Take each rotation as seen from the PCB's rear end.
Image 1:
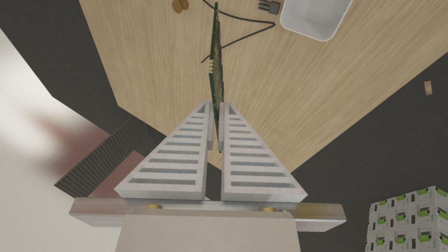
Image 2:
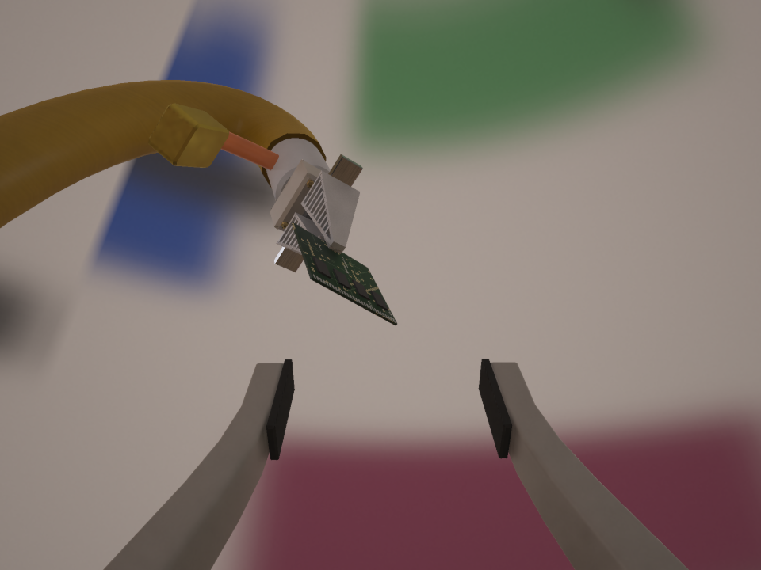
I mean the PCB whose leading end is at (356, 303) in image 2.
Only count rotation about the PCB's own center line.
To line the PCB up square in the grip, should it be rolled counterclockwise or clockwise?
clockwise
